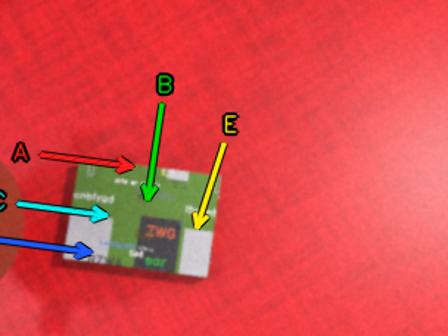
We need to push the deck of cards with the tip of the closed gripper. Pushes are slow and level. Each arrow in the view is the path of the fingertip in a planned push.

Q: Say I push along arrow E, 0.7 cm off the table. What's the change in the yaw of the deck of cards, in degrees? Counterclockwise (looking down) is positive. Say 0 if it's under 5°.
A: -34

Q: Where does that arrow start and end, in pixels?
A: From (223, 144) to (197, 226)
